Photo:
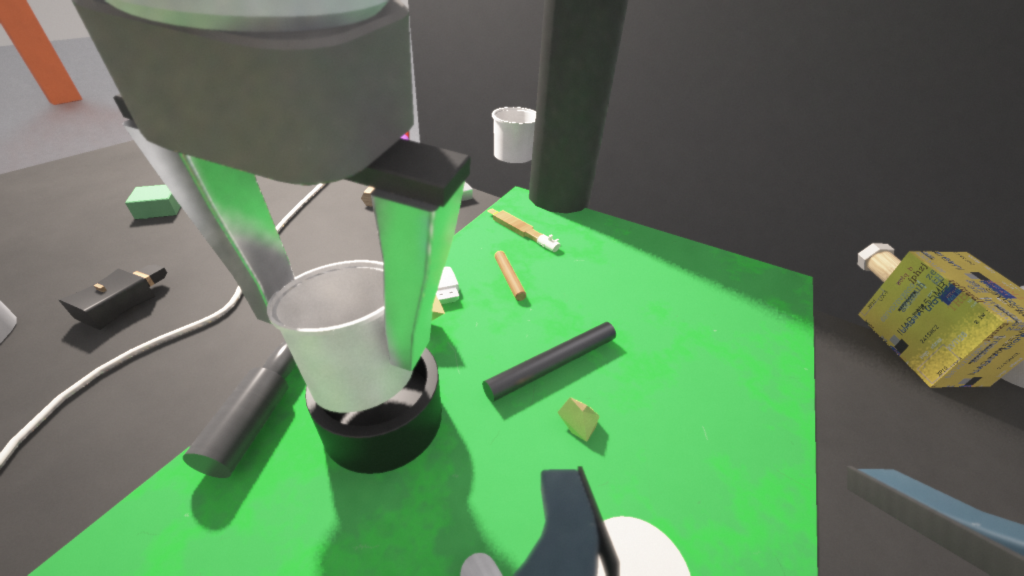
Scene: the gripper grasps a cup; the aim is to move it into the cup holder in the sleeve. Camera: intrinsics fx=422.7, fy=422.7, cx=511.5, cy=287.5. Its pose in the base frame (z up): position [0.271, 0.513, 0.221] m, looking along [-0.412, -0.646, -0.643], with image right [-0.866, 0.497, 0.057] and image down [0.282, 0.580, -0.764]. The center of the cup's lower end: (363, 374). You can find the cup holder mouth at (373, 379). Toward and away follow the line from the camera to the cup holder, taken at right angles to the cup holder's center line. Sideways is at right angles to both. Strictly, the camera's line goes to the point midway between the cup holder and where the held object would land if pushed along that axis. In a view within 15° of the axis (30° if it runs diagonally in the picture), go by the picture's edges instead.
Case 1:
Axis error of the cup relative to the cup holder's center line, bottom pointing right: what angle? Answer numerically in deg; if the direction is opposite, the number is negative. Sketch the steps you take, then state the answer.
Bottom at (363, 374)
30 mm back along its center line: (345, 315)
If it were straight, that would be at (349, 322)
The difference has a component of 2.6 px left
At about 2.88 px/mm, that's 2.6 / 2.88 = 0.9 mm
Its top leans asin(0.9 / 30) = 2° that way, so its bottom points right
So: +2

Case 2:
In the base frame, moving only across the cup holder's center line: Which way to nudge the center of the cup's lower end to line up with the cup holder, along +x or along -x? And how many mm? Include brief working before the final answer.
Move right ≈ 3.6 mm, along [-1.00, 0.09, 0.00]
Move to the far side ≈ 0.3 mm, along [-0.09, -1.00, 0.00]
x: 3.6 × -1.0 + 0.3 × -0.09 = -3.6 mm
So: 3.6 mm -x

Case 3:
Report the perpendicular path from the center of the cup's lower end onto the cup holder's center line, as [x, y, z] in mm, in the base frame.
[-3.6, 0.0, 0.0]

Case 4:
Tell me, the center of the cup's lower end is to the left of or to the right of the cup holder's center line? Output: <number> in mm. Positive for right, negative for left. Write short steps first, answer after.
Bottom at (363, 374), cup holder at (373, 379)
Gap along the axis ≈ 5.5 mm
Pushed straight in, it lands at (365, 382)
Its miss has a component of 9.0 px left
Scale that way ≈ 2.52 px/mm
Offset = 9.0 / 2.52 = 3.6 mm
So: -3.6

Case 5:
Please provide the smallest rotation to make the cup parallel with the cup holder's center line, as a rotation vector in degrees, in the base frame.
[-10, -1, 0]

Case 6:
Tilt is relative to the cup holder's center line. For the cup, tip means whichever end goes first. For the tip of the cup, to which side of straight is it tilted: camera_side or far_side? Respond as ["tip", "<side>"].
["tip", "camera_side"]

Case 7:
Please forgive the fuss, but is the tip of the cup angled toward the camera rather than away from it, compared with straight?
Yes
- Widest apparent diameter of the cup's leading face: 106 px
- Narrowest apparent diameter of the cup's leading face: 63 px
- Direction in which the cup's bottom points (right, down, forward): [0.04, 0.85, 0.53]
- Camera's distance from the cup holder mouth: 19.4 cm
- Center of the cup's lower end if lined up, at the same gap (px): (371, 370)
